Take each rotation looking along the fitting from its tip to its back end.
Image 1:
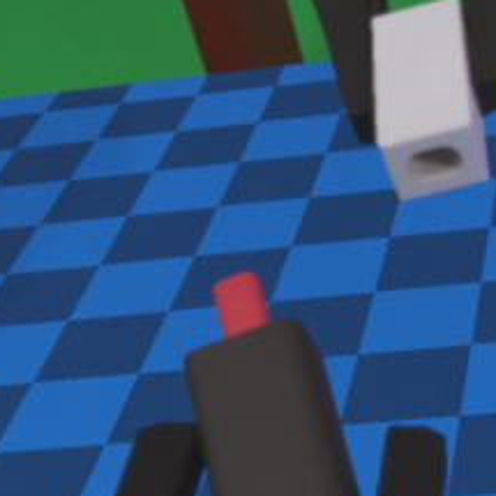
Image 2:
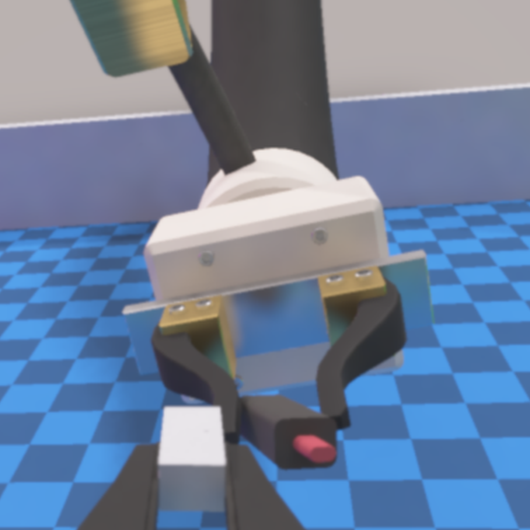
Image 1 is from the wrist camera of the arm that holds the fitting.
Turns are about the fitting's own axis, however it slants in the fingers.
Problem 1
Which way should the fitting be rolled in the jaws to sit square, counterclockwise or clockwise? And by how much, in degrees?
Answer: counterclockwise, 10 deg
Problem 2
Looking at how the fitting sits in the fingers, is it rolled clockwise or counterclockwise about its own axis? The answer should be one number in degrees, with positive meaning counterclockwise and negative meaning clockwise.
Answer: -10
